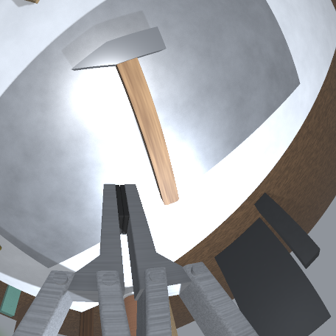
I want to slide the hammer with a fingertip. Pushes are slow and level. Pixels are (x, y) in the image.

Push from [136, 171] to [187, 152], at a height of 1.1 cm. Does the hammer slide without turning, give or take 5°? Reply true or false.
false
